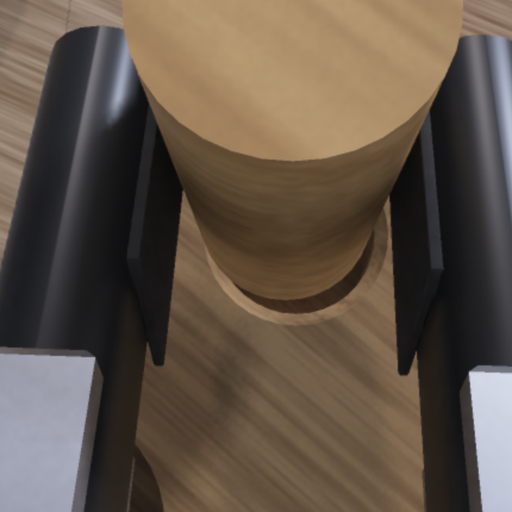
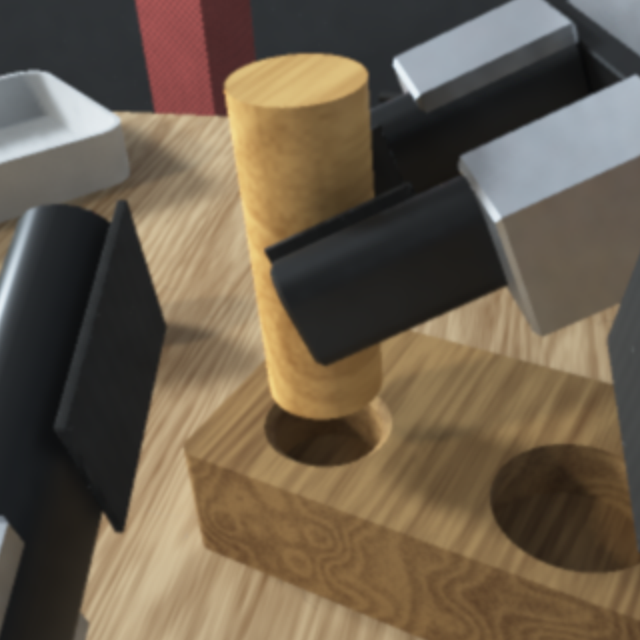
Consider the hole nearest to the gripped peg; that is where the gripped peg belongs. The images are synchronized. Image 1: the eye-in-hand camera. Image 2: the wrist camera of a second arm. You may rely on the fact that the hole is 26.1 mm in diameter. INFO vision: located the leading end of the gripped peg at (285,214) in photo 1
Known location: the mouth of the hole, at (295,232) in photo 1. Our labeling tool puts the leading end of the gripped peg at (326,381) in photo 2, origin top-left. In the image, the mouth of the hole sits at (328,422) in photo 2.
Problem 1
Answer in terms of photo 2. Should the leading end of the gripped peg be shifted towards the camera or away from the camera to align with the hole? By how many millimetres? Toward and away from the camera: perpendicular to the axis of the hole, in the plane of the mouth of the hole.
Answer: 2.0 mm away
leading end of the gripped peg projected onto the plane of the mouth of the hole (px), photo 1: (283,232)
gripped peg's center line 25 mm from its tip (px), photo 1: (286,166)
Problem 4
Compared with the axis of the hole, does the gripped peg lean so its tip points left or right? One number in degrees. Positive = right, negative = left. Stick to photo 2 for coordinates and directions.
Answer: 2
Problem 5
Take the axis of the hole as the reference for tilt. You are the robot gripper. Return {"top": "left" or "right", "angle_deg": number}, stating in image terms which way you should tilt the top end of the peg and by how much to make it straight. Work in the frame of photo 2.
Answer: {"top": "right", "angle_deg": 2}
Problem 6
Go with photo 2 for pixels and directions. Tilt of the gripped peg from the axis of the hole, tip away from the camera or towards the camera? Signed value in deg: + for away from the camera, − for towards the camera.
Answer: 1
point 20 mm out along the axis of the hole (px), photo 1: (300,206)
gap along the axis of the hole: 14.0 mm
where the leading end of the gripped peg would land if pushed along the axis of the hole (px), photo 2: (329,427)
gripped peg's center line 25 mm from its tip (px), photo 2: (317,288)
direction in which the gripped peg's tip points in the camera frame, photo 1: [0.03, 0.28, 0.96]
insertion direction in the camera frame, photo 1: [0.01, 0.25, 0.97]
